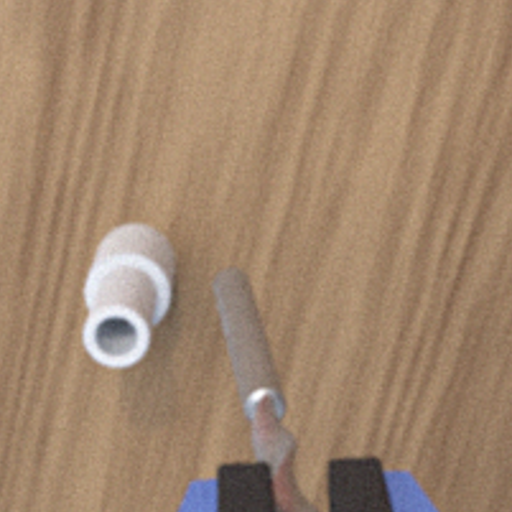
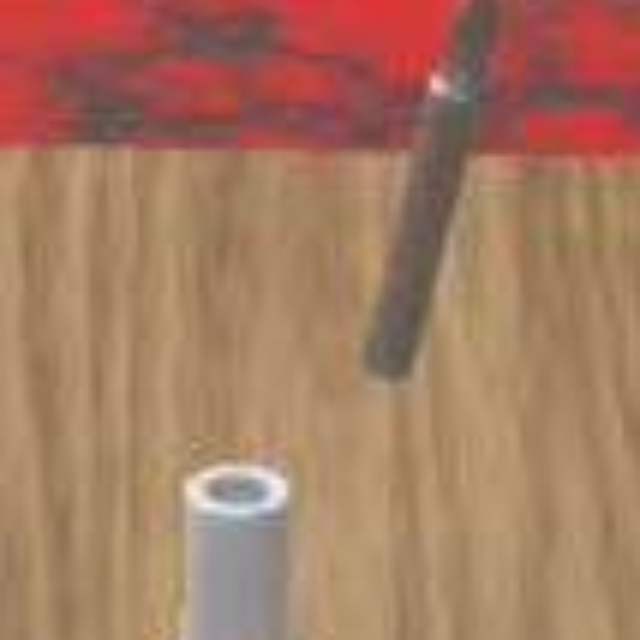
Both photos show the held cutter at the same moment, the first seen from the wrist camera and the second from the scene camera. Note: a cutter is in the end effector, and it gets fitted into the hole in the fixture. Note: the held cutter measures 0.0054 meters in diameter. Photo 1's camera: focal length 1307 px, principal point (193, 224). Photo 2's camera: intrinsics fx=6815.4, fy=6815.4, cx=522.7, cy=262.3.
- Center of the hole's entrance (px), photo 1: (116, 337)
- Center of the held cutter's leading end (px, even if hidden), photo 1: (231, 281)
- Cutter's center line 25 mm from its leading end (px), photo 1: (256, 374)
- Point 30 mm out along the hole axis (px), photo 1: (94, 423)
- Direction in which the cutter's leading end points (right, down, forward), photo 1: [-0.11, -0.44, 0.89]
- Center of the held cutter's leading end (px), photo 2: (385, 367)
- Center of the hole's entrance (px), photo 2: (238, 488)
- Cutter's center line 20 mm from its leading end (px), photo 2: (428, 197)
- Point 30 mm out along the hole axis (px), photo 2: (245, 206)
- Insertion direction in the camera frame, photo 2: [-0.04, 0.90, 0.43]
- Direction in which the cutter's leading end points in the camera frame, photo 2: [-0.22, 0.83, 0.52]
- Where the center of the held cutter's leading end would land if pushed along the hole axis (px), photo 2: (383, 418)
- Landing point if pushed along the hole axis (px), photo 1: (231, 269)
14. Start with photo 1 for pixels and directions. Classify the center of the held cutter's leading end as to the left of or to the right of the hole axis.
Right
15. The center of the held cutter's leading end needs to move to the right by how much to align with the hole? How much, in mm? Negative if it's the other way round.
-15.7
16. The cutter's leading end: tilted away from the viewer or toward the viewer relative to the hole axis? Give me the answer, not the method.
Toward
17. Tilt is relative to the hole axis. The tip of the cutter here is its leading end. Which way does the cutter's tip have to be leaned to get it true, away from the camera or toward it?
Away
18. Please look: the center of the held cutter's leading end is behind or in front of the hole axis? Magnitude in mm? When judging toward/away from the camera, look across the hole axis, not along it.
13.8 mm in front
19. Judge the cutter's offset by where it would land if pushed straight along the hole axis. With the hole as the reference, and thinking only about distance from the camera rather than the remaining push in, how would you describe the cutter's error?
Closer to the camera than the target
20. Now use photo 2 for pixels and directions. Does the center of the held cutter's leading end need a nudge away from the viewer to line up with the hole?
No
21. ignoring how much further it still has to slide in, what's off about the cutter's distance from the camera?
it's too far
